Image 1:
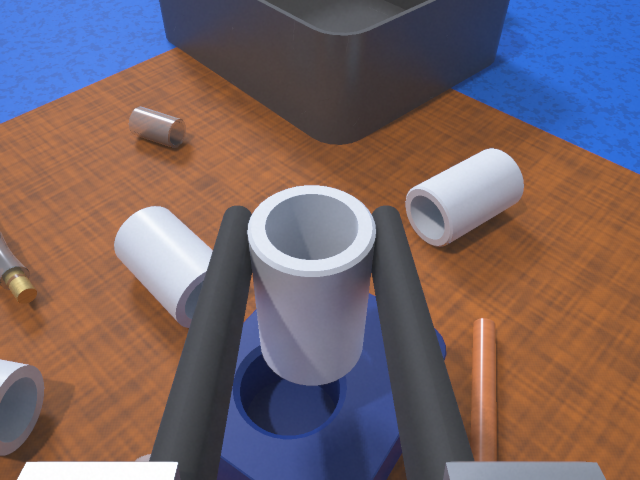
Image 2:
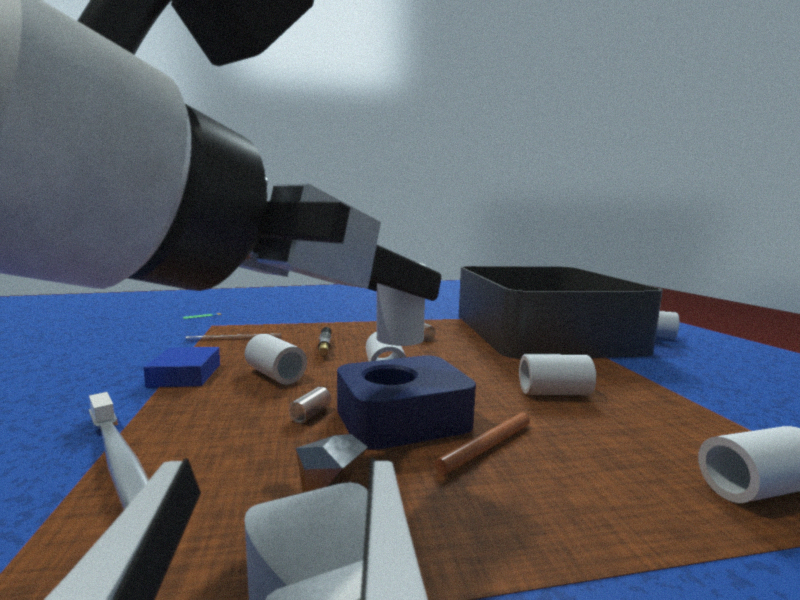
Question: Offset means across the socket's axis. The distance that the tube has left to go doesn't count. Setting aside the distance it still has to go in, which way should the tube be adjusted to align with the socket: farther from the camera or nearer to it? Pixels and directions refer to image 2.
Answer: Farther
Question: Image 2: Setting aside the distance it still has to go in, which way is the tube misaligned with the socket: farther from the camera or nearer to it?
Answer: Nearer
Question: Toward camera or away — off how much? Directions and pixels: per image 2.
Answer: 3 mm toward the camera.
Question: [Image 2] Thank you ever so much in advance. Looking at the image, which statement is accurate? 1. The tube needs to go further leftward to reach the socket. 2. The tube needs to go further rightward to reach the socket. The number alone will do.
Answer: 1
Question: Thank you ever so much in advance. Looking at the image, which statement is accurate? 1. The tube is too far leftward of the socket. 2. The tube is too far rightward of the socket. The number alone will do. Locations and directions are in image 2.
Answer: 2
